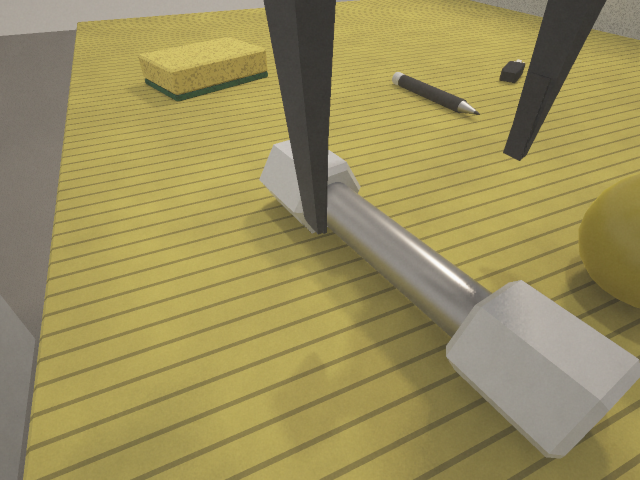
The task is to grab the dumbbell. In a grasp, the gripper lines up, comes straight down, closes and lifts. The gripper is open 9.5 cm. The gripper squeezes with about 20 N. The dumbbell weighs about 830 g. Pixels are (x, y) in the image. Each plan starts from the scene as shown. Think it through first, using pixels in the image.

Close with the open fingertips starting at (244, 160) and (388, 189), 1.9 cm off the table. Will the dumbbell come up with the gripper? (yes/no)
Way in: clear.
The fingers overlap it by 2.1 cm from their tips.
They meet a corner or a slope.
That's too steep for friction to hold.
Answer: no

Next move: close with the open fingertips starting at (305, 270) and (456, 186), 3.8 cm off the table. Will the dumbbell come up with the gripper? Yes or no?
Way in: clear.
Between the pads: nothing. They close 0.6 cm short of it.
Answer: No
